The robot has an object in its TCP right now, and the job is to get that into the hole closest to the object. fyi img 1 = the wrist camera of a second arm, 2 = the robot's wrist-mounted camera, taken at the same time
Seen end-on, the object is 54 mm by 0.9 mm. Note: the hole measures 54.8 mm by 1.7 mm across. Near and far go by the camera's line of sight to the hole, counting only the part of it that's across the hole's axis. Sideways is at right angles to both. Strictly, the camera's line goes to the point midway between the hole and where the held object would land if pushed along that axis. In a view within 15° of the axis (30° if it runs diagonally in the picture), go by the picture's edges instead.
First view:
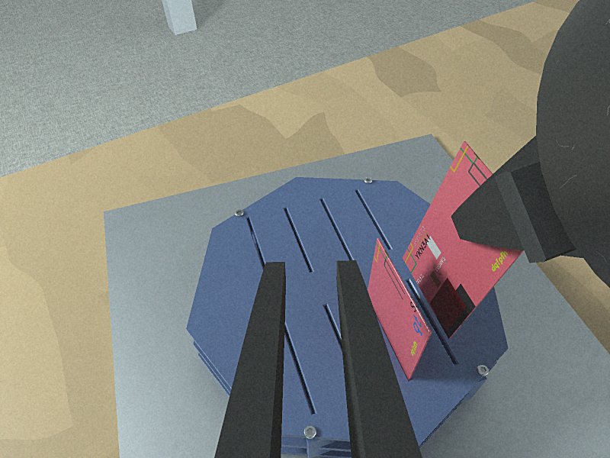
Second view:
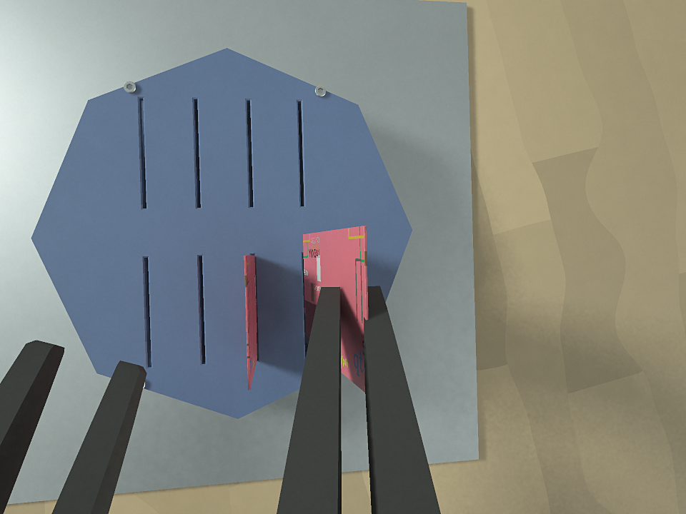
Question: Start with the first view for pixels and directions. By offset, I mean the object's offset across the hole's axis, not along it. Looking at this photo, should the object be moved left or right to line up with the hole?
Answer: It should be moved right.
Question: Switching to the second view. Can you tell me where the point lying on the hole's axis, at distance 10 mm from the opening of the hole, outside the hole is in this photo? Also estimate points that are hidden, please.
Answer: [306, 307]
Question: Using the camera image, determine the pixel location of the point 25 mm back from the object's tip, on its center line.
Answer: [317, 293]
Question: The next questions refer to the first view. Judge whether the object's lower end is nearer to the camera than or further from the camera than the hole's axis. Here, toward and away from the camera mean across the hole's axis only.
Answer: Further
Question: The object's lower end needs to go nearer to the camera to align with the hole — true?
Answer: Yes
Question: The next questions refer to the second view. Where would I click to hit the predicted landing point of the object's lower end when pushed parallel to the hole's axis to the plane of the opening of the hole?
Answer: [304, 287]
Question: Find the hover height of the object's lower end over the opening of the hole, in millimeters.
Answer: 10
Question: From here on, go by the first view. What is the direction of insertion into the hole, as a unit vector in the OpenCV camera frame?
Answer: [0.01, 0.63, 0.78]
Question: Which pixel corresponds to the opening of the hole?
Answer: [430, 319]
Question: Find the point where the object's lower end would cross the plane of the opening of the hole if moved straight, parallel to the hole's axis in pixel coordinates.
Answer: [421, 304]
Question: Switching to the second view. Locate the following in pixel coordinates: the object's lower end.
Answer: [305, 288]
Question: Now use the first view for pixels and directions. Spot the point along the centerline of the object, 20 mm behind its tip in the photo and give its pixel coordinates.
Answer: [438, 274]
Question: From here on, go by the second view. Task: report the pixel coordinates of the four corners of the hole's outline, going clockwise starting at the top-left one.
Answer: [302, 254], [305, 254], [308, 356], [305, 356]
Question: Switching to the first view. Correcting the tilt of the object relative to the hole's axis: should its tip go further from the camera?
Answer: Yes
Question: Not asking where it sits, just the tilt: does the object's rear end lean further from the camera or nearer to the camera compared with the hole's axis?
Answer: Further
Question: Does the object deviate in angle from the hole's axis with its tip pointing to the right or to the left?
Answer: Left
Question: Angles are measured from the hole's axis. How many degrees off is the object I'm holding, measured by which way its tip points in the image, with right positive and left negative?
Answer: -7.7°
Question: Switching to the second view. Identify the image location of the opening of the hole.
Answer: [305, 305]
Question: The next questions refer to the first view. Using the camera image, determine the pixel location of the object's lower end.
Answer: [424, 295]
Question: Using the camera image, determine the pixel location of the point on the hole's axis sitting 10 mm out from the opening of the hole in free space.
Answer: [434, 310]
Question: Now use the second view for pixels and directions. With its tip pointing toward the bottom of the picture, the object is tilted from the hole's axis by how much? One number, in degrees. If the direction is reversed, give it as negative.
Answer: -0.7
